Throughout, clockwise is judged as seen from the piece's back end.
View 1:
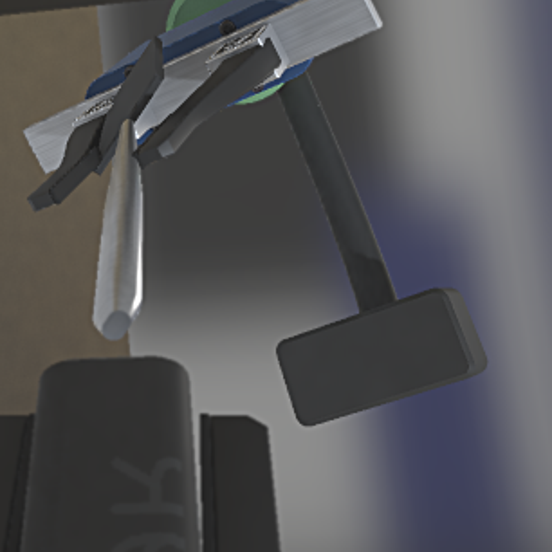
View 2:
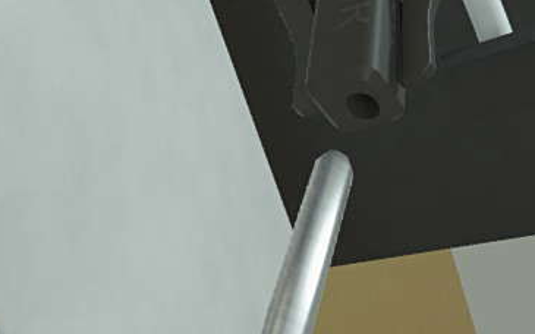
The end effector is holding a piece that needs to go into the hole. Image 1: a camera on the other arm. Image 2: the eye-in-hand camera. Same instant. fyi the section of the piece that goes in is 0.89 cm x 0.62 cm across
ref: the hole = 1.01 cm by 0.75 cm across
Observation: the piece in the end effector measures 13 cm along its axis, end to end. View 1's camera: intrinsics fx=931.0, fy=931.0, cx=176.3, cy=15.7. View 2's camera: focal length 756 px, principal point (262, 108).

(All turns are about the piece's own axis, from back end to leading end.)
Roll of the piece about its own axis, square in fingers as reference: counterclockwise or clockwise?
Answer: Clockwise

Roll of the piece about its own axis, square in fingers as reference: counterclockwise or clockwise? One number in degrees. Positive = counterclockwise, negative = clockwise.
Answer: -28
